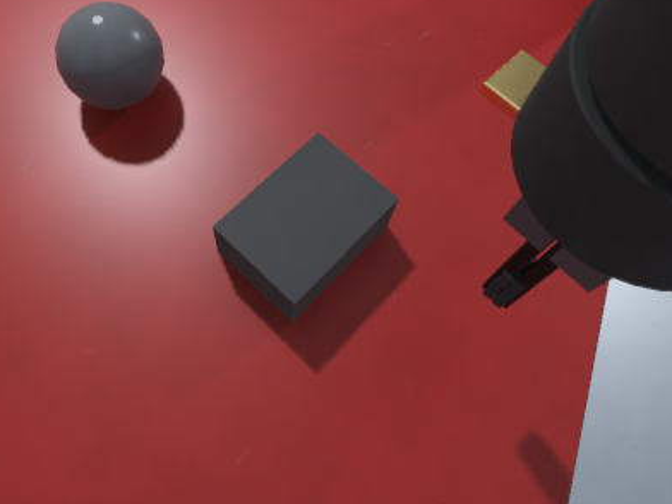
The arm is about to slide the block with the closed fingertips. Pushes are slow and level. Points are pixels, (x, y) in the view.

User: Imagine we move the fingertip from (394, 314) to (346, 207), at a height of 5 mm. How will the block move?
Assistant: It slides, and turns counterclockwise by about 35° (seen from above).
